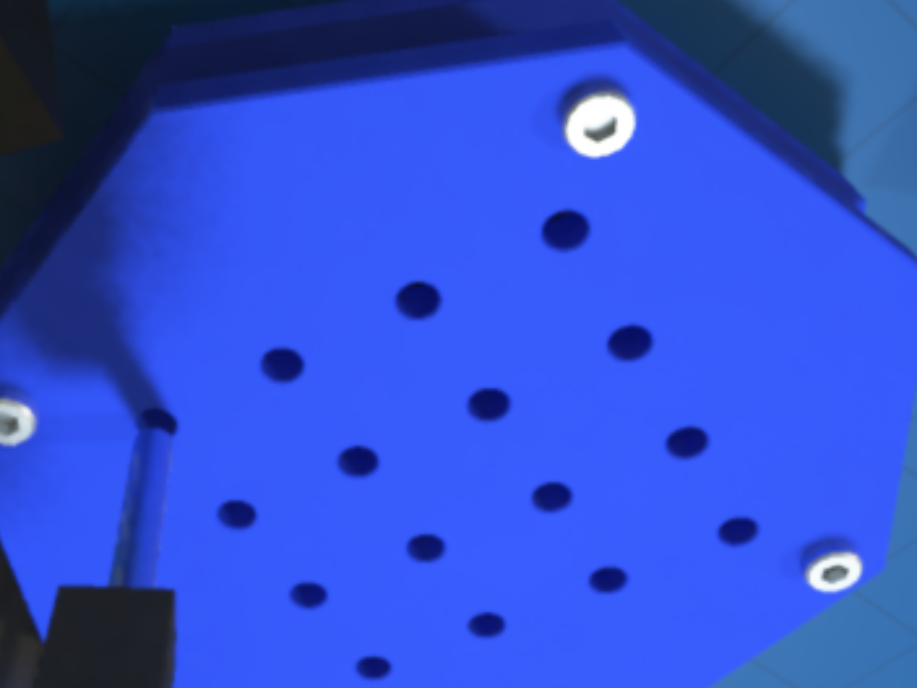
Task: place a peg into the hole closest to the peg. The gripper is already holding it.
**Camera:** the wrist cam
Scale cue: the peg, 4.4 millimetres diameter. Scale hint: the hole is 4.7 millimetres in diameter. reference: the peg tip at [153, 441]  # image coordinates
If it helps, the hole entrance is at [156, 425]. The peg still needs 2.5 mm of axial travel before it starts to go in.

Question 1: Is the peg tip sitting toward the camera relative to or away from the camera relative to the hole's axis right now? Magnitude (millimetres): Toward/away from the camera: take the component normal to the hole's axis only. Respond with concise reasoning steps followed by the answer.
Tip at [153, 441], hole at [156, 425]
Gap along the axis ≈ 2.5 mm
Pushed straight in, it lands at [156, 425]
Its miss has a component of 0.4 px toward the camera
Scale that way ≈ 6.6 px/mm
Offset = 0.4 / 6.6 = 0.1 mm
Final answer: 0.1 mm toward
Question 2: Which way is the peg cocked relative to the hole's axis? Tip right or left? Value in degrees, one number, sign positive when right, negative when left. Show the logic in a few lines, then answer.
Tip at [153, 441]
10 mm back along its center line: [143, 509]
If it were straight, that would be at [143, 509]
The difference has a component of 0.2 px right
At about 9.71 px/mm, that's 0.2 / 9.71 = 0.0 mm
Its back end leans asin(0.0 / 10) = 0° that way
Final answer: 0
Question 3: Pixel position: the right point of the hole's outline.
[176, 428]
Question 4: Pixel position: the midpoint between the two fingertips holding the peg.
[121, 671]
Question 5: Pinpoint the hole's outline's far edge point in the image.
[153, 440]
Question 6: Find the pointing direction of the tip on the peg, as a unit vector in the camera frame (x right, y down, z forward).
[0.01, -0.50, 0.86]
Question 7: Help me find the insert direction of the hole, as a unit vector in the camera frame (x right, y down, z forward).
[0.01, -0.50, 0.86]
